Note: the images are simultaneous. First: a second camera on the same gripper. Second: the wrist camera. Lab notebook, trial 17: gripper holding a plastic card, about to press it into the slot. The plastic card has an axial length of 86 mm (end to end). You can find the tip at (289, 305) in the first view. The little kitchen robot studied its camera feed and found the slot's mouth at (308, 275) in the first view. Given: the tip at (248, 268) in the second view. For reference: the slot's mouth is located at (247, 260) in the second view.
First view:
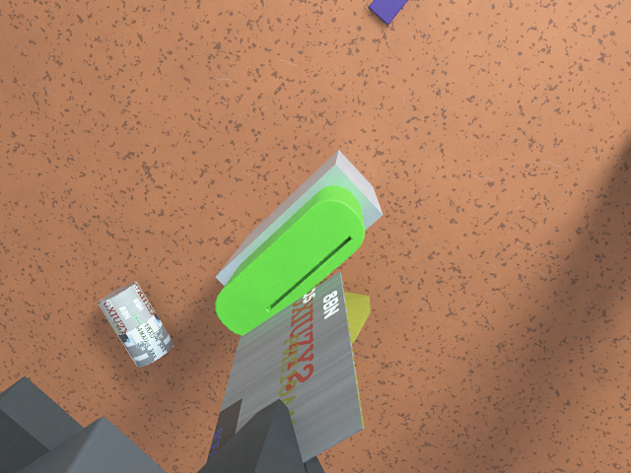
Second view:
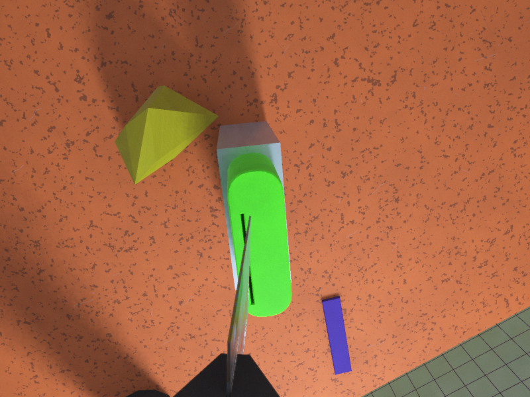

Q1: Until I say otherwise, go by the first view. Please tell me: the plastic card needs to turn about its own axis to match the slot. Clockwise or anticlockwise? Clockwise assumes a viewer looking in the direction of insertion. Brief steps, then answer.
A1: Across its tip, its midline runs from (243, 336) to (337, 273)
Matched to the slot, that would run from (248, 341) to (332, 268)
So it's rolled about 8° clockwise
=> Anticlockwise
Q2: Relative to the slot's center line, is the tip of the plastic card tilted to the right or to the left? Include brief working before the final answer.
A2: Tip at (289, 305)
50 mm back along its center line: (281, 382)
If it were straight, that would be at (269, 371)
The difference has a component of 14.7 px to the right
At about 3.1 px/mm, that's 14.7 / 3.1 = 4.7 mm
Its rear end leans asin(4.7 / 50) = 5° that way, so its tip points to the left
=> Left
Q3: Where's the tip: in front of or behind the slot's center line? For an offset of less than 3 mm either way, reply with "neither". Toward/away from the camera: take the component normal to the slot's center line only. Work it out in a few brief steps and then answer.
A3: The first view: tip at (289, 305), slot at (308, 275)
The second view: tip at (248, 268), slot at (247, 260)
Let g be the gap along the axis, d the offset away from the first view's camera, and s the offset to the right in the first view
s ≈ -4.7 mm
In the first view it looks 14.6 mm out along the axis: 0.36 g + 0.93 d + 0.03 s = 14.6
In the second view it looks 3.4 mm out along the axis: 0.47 g - 0.74 d + 0.48 s = 3.4
Solving: g = 23.0 mm, d = 7.0 mm
=> Behind
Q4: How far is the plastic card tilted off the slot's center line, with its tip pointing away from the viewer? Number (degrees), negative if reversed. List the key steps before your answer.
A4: Tip at (289, 305)
50 mm back along its center line: (281, 382)
If it were straight, that would be at (269, 371)
The difference has a component of 8.0 px away from the viewer
At about 2.69 px/mm, that's 8.0 / 2.69 = 3.0 mm
Its rear end leans asin(3.0 / 50) = 3° that way, so its tip points toward the viewer
=> -3
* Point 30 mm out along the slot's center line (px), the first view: (301, 301)
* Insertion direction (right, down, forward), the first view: [0.07, -0.27, 0.96]
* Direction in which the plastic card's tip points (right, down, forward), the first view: [-0.01, -0.35, 0.94]
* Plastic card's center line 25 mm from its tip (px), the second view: (244, 297)
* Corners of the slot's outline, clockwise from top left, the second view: (240, 215), (243, 215), (253, 302), (251, 303)
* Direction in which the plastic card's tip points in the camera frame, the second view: [0.02, -0.34, 0.94]
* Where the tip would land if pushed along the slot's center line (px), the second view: (246, 247)
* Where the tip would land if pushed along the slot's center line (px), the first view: (295, 285)
